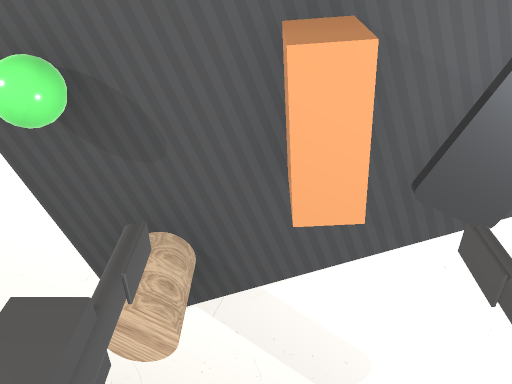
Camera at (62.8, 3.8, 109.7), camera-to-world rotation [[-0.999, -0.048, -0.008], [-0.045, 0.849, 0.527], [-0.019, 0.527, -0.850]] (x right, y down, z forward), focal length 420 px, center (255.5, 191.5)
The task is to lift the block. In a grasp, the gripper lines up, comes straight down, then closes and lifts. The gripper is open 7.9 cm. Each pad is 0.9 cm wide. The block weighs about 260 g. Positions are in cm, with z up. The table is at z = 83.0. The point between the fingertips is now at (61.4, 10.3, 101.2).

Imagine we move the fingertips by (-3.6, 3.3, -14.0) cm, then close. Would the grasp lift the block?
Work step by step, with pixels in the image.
Open fingertips: (272, 134) and (409, 134)
Their height above the table: 4.3 cm
Way in: clear.
The fingers overlap it by 2.1 cm from their tips.
Width at the pads: 4.3 cm
Once gripped, the pads press on it head-on.
Weight: about 260 g
Center of mass: (323, 122), 0.3 cm horizontally from the middle of where it's gripped
The pads can hold that.
Answer: Yes

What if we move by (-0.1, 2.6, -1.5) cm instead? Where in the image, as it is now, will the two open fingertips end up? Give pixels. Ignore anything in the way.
(170, 272) and (420, 273)

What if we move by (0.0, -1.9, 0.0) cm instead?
(142, 170) and (486, 170)

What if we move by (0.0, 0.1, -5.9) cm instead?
(186, 140) and (397, 139)

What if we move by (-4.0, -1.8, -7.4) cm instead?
(294, 85) and (502, 84)

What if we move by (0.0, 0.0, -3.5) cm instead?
(174, 169) and (418, 169)

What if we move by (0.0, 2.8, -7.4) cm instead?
(194, 181) and (375, 182)

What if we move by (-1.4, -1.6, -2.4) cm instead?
(213, 140) and (493, 140)
